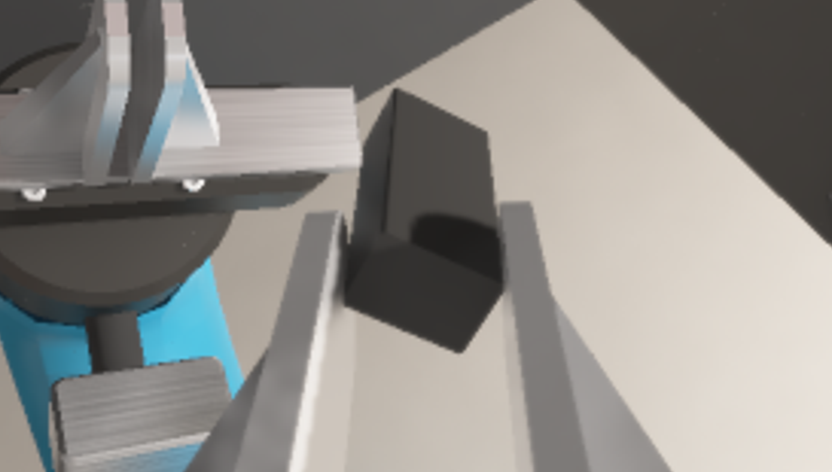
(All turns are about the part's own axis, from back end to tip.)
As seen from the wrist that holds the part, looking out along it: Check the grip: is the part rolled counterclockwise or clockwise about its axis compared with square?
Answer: clockwise
